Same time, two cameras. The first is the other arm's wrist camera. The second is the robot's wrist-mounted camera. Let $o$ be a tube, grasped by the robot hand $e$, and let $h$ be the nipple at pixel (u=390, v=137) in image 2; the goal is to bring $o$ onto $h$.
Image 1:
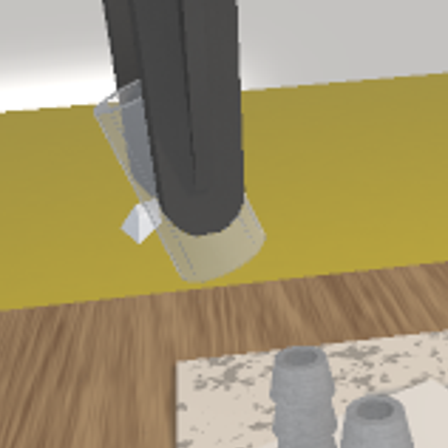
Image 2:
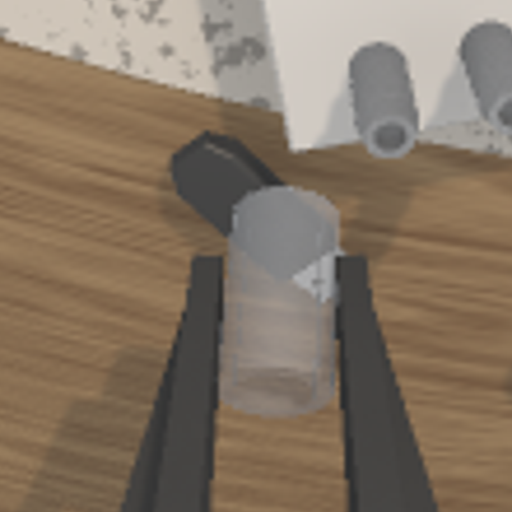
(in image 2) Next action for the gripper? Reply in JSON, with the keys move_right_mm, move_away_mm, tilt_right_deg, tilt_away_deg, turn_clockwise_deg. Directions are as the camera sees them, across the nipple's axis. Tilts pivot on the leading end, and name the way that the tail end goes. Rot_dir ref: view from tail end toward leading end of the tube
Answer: {"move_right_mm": 18.5, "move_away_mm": -5.3, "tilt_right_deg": 5, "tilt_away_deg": -20, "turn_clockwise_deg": 0}
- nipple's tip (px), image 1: (300, 357)
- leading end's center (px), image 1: (223, 255)
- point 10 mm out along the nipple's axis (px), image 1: (296, 303)
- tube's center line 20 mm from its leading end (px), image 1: (174, 161)
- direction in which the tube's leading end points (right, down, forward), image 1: [0.39, 0.86, 0.34]
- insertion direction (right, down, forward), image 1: [0.06, 0.96, 0.28]
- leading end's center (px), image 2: (286, 215)
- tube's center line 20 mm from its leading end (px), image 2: (279, 315)
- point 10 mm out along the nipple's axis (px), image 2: (395, 166)
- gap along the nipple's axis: 14 mm
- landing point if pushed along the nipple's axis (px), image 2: (285, 172)
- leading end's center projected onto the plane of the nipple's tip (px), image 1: (229, 325)
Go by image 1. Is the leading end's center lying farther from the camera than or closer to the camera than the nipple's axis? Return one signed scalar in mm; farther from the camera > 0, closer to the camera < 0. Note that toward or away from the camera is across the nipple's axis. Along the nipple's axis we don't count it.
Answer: +15
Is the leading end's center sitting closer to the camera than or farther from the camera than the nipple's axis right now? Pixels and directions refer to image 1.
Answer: farther
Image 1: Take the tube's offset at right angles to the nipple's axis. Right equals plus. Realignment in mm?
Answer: 12 mm
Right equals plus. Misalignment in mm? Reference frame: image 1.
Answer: -12 mm
